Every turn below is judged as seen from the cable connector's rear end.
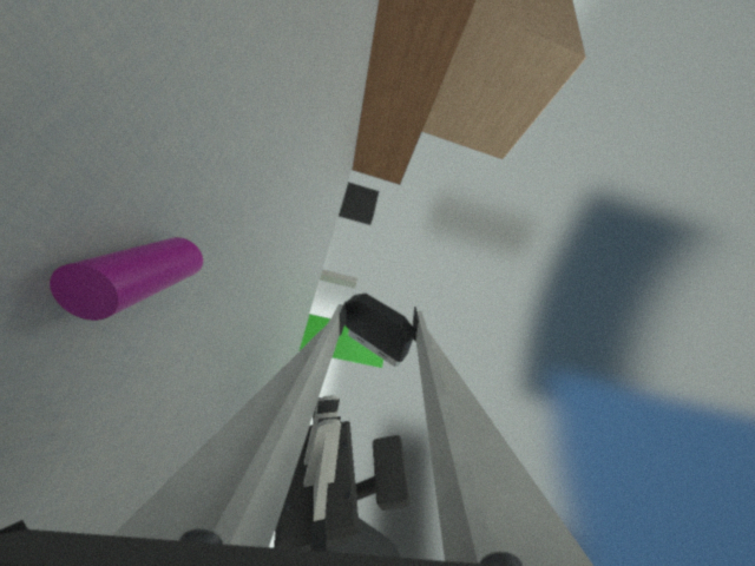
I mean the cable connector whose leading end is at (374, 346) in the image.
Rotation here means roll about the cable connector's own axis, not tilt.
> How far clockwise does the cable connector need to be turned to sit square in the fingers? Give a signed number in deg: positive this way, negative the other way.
-31.0
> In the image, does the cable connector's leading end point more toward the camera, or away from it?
Away
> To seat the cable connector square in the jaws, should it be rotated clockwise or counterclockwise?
Counterclockwise
